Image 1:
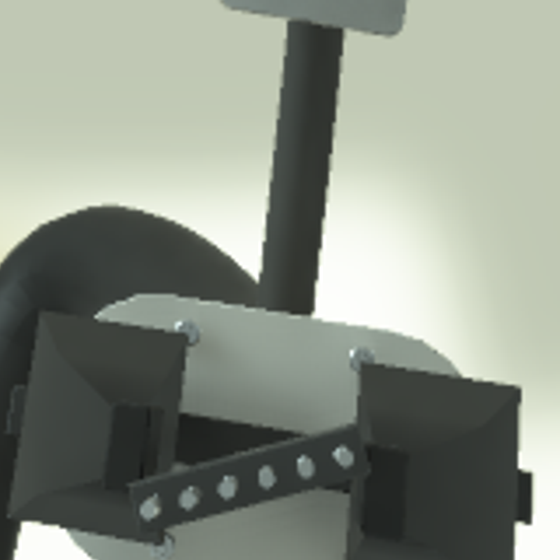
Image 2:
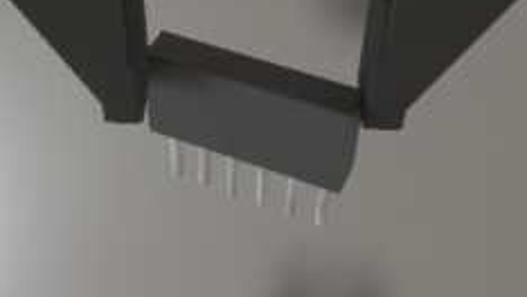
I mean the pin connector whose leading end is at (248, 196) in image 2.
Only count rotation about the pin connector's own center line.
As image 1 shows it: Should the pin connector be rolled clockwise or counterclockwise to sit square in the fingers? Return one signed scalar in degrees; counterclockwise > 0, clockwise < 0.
-22

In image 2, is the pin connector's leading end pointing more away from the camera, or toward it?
Away
